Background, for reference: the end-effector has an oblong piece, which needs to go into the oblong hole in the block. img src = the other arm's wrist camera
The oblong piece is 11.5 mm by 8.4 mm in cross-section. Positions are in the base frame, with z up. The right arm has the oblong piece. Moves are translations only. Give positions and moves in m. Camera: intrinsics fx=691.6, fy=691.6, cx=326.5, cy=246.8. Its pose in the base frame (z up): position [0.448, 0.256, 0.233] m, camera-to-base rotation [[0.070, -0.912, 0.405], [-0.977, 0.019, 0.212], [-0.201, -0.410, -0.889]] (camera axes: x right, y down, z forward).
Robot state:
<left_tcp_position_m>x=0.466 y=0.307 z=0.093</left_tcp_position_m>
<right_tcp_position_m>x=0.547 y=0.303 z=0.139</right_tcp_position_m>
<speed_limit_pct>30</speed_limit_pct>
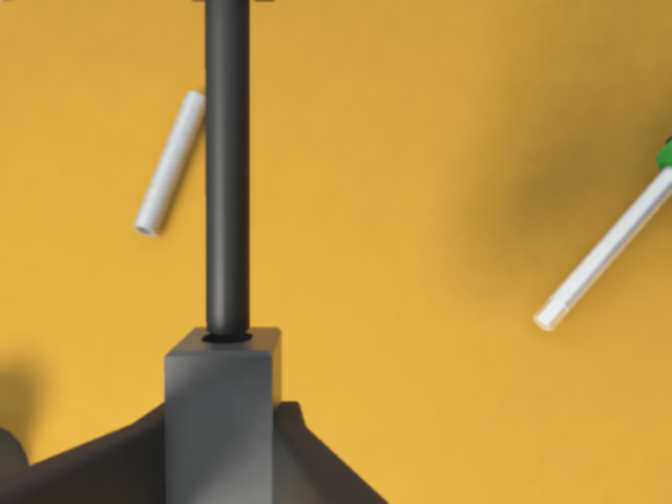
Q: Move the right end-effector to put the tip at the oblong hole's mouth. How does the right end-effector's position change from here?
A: x=-0.002 y=0.000 z=0.001
